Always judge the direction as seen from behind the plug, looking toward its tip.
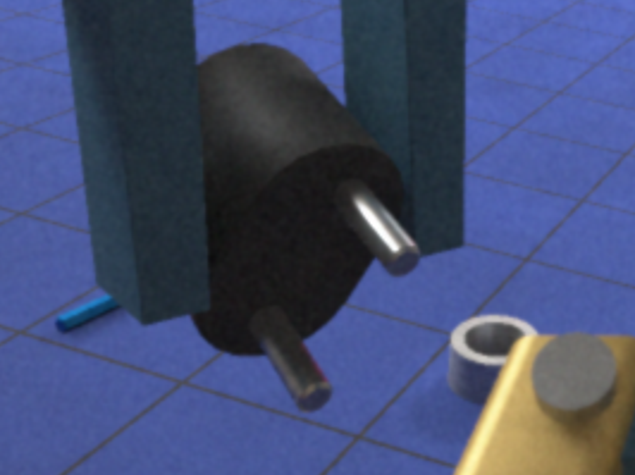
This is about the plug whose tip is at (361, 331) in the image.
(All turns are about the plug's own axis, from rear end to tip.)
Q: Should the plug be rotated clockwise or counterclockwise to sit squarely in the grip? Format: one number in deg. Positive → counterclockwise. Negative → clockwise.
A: -28
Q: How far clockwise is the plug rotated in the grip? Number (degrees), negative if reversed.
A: -28
